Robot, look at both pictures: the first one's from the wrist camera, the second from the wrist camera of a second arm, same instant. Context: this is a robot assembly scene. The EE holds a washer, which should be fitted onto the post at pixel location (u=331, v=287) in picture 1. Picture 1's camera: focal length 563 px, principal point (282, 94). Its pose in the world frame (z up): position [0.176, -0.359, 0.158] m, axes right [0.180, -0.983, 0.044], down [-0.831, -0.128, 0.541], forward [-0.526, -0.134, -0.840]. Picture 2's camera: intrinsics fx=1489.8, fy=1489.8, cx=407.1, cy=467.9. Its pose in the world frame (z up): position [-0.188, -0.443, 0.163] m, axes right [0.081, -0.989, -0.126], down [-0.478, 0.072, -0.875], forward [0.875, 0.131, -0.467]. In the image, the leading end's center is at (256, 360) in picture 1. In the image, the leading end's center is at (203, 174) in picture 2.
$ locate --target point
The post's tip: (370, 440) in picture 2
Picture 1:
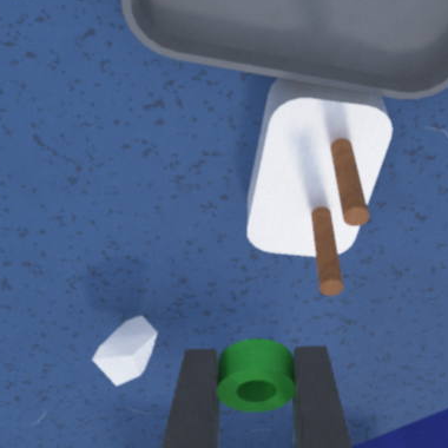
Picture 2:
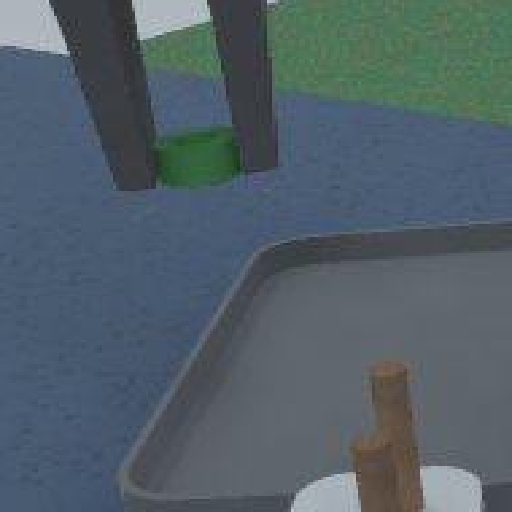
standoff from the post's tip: 4.2 cm

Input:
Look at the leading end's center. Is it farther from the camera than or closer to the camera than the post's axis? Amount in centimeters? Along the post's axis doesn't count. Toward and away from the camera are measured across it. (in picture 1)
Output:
closer, 3.3 cm

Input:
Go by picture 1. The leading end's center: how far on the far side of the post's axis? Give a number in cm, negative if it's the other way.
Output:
-3.3
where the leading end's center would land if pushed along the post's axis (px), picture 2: (244, 386)
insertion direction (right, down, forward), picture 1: [-0.04, -0.54, 0.84]
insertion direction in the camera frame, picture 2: [0.13, 0.88, 0.47]
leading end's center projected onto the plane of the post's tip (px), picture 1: (255, 214)
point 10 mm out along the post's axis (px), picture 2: (362, 388)
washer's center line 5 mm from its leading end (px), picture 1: (256, 383)
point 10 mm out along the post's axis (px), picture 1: (335, 316)
